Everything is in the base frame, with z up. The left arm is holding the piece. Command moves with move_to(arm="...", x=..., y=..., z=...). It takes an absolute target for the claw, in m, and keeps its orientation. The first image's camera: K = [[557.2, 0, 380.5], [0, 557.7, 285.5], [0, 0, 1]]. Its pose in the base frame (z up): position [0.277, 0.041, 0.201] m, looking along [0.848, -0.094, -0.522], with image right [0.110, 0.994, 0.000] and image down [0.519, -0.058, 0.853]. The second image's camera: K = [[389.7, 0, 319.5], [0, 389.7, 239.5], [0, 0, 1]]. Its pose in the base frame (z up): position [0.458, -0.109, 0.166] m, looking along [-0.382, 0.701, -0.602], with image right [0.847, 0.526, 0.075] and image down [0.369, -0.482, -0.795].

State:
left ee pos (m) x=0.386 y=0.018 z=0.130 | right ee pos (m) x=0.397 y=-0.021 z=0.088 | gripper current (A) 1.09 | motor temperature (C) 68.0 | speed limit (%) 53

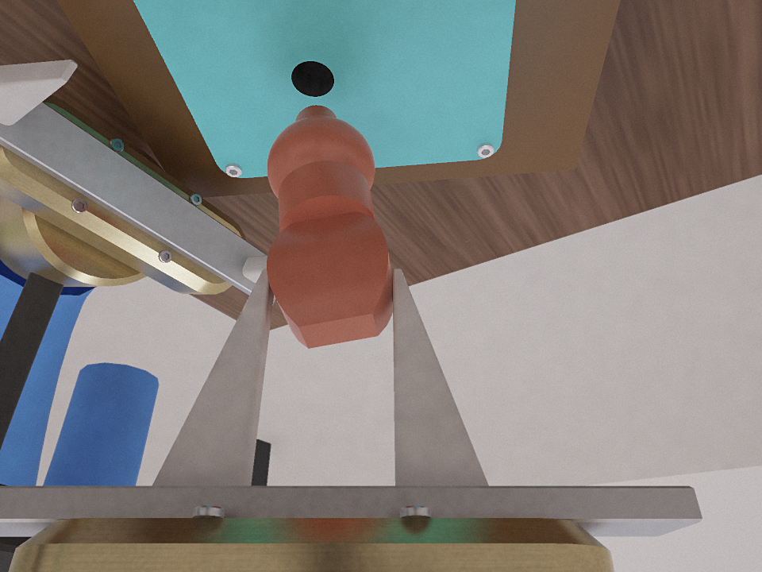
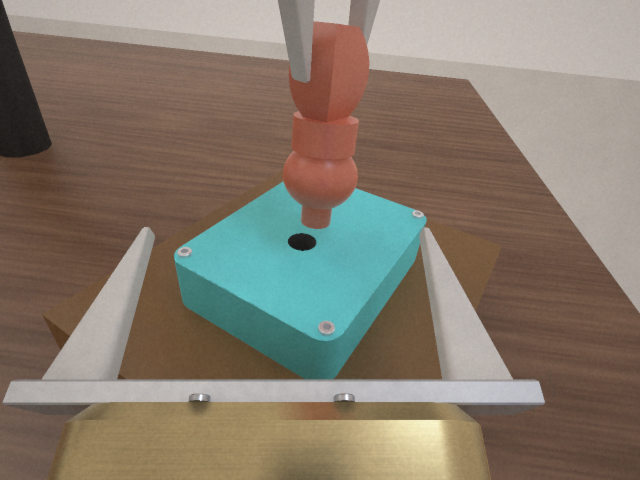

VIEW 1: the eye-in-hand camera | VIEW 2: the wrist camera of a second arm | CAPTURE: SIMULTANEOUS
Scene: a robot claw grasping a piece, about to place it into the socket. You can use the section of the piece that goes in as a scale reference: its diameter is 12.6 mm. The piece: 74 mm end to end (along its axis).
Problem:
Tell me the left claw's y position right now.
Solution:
0.018 m
